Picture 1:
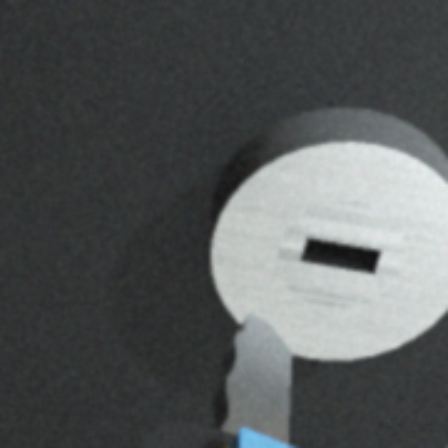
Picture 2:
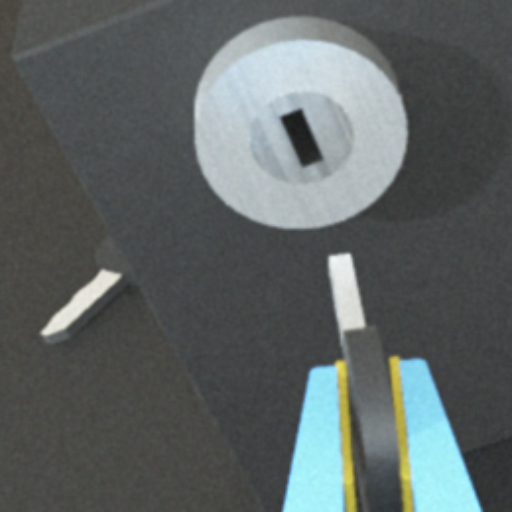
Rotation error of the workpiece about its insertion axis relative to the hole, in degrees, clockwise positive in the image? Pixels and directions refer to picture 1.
+16

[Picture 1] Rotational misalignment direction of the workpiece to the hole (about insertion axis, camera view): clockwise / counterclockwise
clockwise

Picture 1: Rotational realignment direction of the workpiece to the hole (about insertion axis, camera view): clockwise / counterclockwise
counterclockwise

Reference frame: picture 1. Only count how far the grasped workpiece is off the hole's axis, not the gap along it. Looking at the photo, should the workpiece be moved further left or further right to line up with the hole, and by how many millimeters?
Further right, 10 mm

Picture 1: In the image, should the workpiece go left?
No

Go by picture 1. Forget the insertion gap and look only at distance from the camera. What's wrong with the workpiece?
Too close to the camera.

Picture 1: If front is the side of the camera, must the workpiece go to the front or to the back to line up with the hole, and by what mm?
To the back, 3 mm.

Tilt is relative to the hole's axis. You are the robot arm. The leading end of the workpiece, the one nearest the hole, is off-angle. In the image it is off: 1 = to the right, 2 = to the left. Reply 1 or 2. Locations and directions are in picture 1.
1
